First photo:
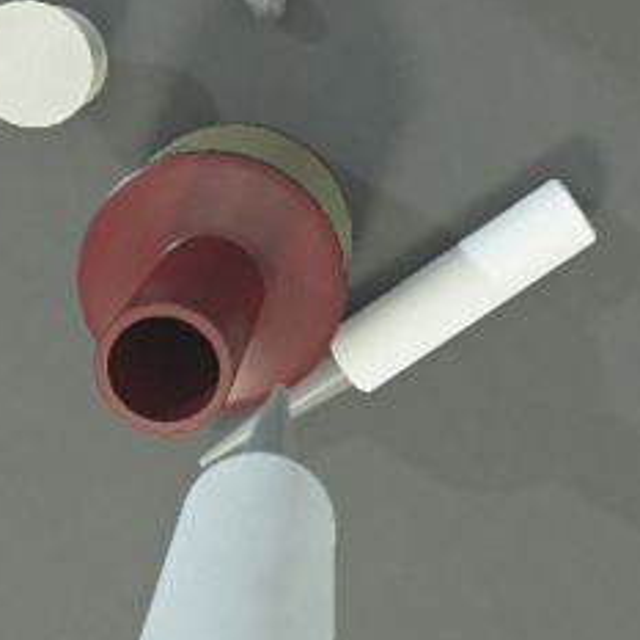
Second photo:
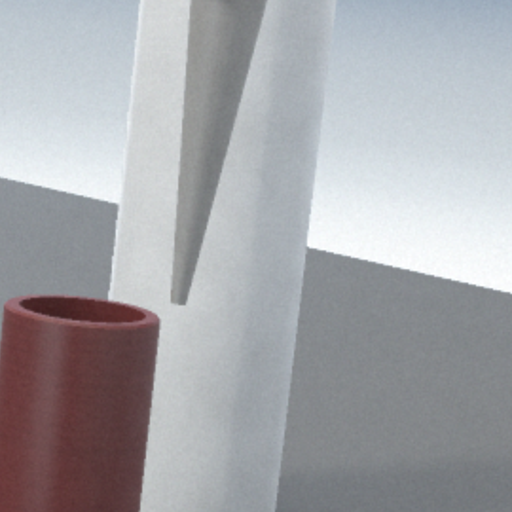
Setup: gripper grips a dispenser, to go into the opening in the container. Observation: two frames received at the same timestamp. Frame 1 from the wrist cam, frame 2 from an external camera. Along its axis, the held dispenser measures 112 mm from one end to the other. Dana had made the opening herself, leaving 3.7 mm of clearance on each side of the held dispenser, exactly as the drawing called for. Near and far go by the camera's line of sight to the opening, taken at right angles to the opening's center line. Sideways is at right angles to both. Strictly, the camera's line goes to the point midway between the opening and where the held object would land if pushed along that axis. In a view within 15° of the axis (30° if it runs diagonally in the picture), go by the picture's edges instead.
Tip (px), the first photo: (280, 390)
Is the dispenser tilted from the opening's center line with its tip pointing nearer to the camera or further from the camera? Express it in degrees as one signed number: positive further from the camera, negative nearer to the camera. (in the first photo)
3
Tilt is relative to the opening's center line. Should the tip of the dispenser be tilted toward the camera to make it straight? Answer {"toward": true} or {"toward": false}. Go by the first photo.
{"toward": true}
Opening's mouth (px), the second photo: (82, 309)
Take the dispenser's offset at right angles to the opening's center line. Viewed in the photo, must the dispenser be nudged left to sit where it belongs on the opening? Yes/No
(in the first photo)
Yes
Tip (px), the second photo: (178, 303)
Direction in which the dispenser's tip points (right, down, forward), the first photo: [-0.04, -0.21, 0.98]
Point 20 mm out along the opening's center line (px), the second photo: (97, 171)
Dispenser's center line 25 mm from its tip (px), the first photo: (270, 452)
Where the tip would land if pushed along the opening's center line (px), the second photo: (174, 337)
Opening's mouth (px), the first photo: (163, 369)
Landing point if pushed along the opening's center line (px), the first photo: (283, 379)
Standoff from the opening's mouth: 5 mm
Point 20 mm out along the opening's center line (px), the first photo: (135, 418)
